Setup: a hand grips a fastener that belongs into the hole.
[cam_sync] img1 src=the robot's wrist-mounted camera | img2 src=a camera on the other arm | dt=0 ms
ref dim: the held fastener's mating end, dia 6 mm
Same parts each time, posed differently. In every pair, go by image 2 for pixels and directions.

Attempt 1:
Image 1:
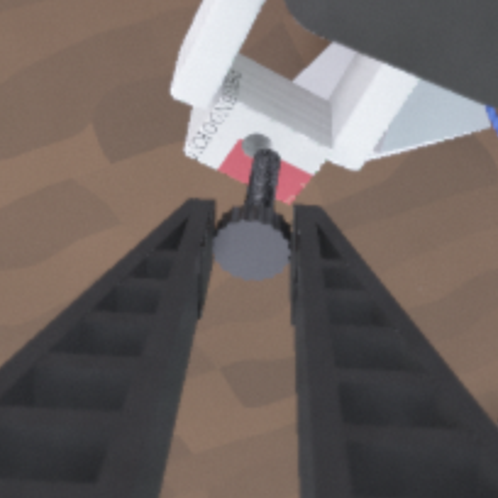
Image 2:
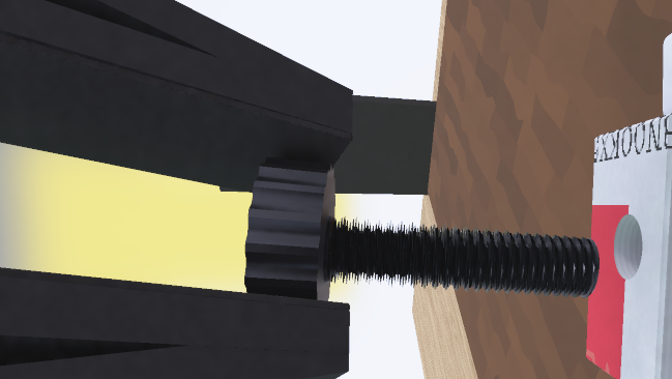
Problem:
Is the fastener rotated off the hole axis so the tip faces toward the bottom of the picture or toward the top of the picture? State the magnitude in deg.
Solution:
4° down
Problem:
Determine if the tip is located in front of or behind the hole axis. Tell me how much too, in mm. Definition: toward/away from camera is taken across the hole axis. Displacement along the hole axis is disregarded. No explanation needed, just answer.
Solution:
1.0 mm in front
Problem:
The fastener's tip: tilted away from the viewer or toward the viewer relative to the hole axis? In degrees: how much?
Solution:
0°

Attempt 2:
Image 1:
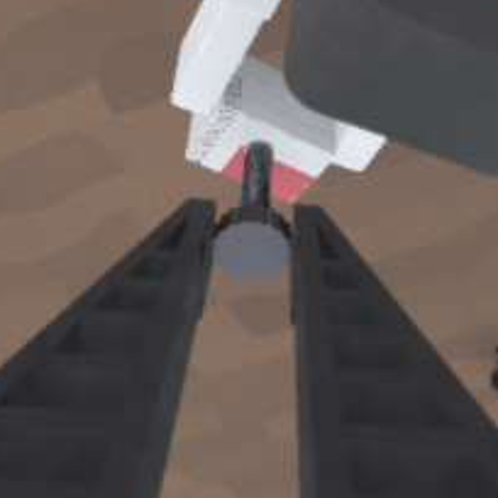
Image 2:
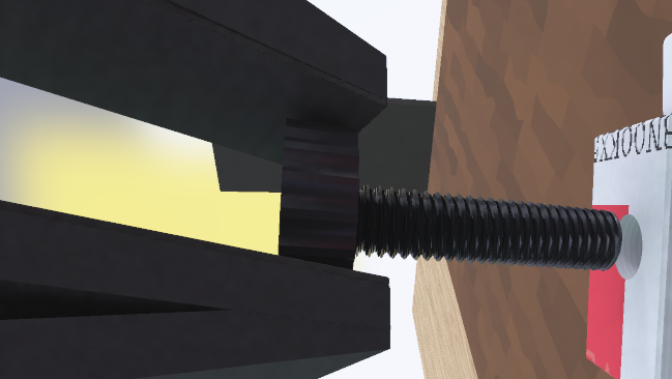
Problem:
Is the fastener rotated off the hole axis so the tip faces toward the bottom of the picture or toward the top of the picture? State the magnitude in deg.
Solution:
3° down
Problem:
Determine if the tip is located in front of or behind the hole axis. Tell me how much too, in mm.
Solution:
1.3 mm in front
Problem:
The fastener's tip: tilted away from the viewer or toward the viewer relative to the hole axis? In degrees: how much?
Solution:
8° away

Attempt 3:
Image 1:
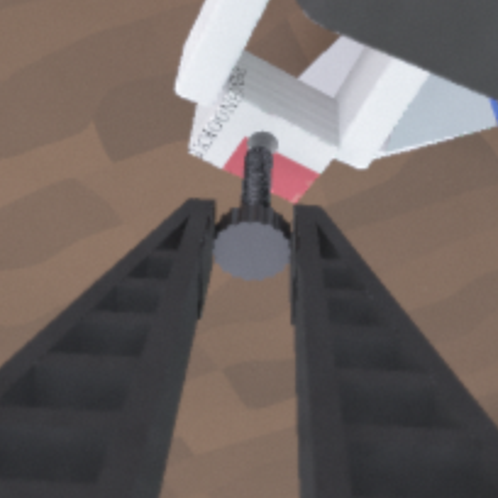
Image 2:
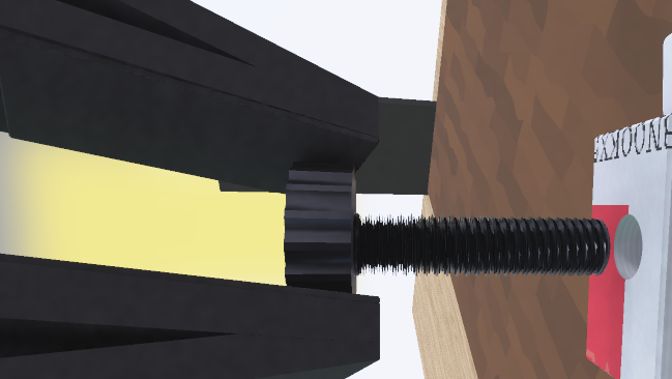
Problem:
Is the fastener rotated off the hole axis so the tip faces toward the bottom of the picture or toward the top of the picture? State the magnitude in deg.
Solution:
0°
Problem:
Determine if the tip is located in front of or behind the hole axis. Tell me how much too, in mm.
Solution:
1.6 mm behind
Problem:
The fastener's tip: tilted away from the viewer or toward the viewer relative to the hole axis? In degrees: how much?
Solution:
0°
